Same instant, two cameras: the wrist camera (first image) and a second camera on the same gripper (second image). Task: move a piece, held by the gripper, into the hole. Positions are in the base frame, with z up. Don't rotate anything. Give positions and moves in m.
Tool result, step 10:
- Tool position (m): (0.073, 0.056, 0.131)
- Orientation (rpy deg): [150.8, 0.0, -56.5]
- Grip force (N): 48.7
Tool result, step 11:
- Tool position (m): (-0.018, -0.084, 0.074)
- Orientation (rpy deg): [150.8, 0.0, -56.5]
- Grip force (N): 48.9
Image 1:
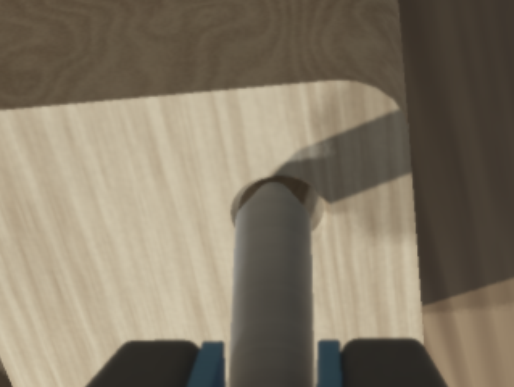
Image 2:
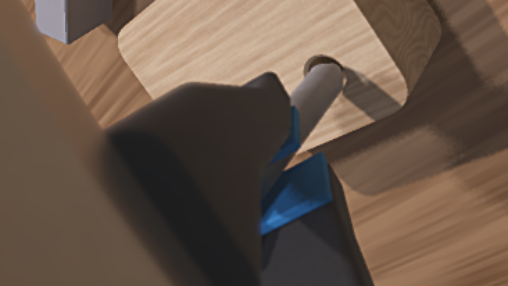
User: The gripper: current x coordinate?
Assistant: -0.018

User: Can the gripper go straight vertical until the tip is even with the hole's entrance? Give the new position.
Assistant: (-0.018, -0.084, 0.074)

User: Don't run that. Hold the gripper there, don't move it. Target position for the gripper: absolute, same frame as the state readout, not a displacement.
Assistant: (-0.018, -0.084, 0.074)
